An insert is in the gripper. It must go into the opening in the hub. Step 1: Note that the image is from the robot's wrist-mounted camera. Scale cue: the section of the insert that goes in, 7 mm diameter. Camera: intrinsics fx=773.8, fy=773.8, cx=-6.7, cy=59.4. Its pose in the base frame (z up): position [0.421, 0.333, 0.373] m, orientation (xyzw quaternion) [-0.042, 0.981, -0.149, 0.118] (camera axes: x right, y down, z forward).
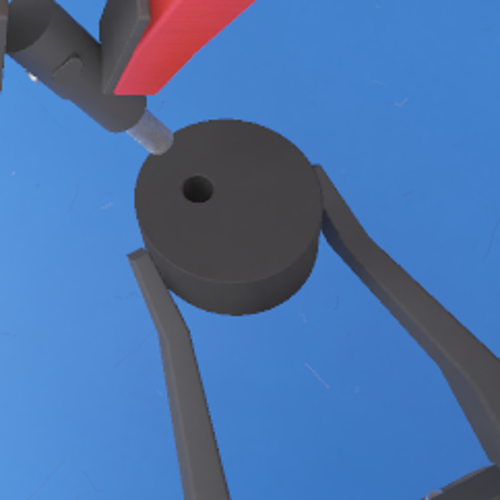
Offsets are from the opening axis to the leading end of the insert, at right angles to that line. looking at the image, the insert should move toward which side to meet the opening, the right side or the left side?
the right side
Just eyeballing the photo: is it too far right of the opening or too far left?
It's too far left.
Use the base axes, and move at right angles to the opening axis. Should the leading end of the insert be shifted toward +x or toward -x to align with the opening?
-x
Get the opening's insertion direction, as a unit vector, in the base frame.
[-0.10, 0.32, -0.94]
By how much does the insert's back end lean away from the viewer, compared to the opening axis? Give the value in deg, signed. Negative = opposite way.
-1
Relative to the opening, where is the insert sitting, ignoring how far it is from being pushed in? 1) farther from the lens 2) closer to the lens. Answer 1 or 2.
1
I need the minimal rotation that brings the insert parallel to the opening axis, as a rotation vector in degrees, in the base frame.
[5, -20, -7]
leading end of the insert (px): (160, 141)
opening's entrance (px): (197, 188)
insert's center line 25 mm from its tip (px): (105, 92)
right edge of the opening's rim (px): (213, 186)
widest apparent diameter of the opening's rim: 31 px
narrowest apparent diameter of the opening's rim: 27 px
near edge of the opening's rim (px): (200, 202)
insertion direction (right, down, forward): [0.27, 0.59, 0.76]
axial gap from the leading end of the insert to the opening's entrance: 14 mm
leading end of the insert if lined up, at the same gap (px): (193, 159)
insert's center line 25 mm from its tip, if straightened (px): (147, 79)
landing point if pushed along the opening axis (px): (166, 170)
